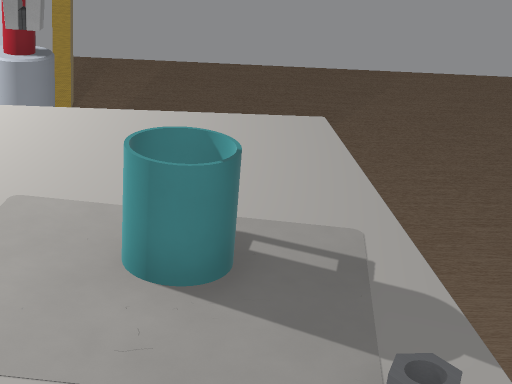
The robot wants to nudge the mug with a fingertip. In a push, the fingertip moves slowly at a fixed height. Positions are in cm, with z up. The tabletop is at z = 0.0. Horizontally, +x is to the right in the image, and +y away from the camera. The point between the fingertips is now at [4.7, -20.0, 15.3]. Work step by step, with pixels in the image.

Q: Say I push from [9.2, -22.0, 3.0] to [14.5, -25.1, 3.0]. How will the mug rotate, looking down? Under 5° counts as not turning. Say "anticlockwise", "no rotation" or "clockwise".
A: Center of mass: [182, 209]
Path: [81, 197] to [144, 218]
Looking along the push, its line passes 1.5 cm right of the center of mass.
Pushing on the right turns it counterclockwise.
Answer: anticlockwise
